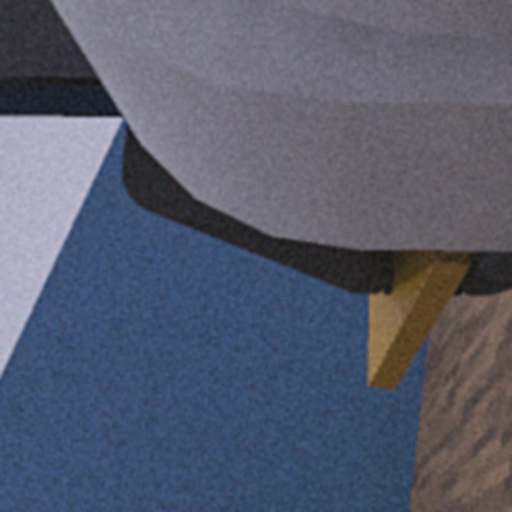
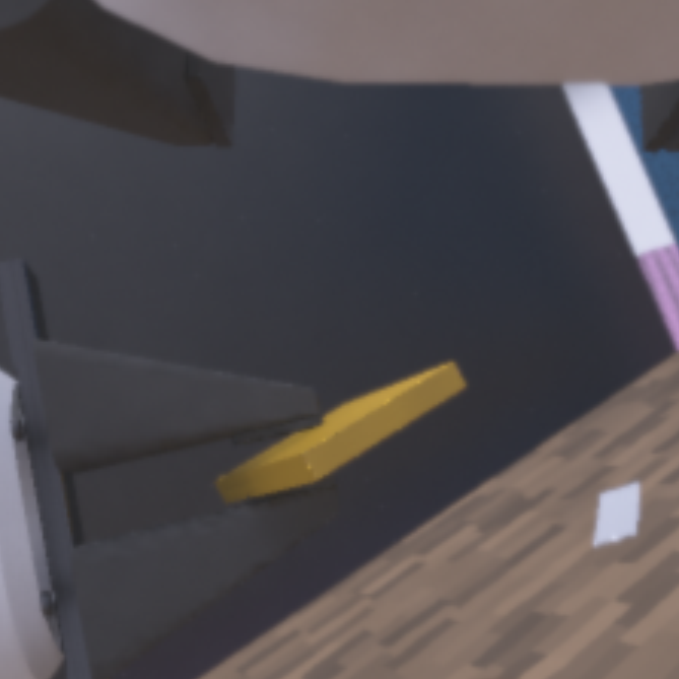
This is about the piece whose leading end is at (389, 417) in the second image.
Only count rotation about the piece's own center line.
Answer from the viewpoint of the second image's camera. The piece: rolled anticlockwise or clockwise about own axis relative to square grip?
Anticlockwise
